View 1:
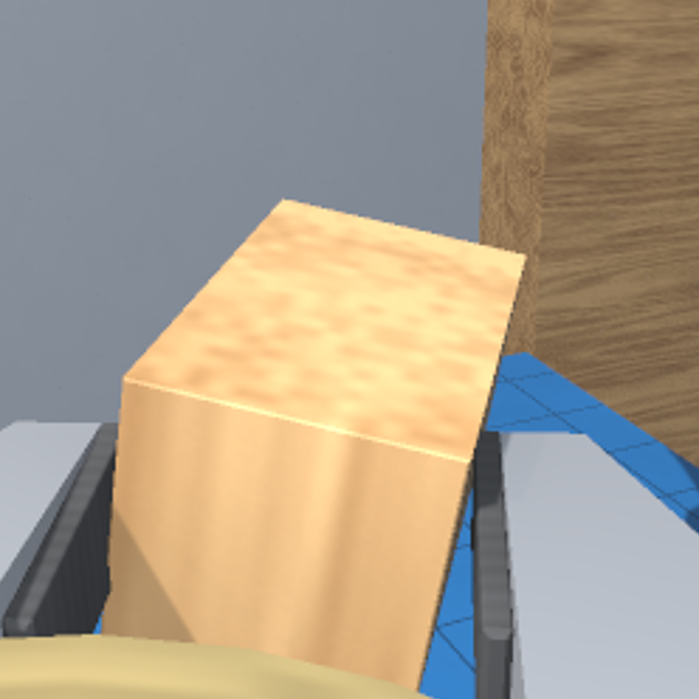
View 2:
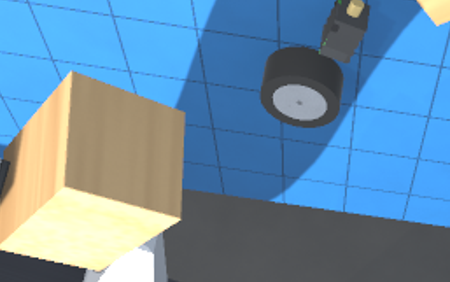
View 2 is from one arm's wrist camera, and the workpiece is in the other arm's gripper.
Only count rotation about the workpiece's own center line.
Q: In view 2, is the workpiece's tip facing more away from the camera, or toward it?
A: toward
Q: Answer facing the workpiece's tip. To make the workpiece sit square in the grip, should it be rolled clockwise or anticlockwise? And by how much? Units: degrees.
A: clockwise, 10°
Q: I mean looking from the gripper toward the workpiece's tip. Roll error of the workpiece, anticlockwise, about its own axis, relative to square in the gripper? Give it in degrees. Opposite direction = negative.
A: -10
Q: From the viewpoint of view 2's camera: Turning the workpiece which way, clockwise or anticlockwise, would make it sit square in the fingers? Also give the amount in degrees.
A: clockwise, 10°
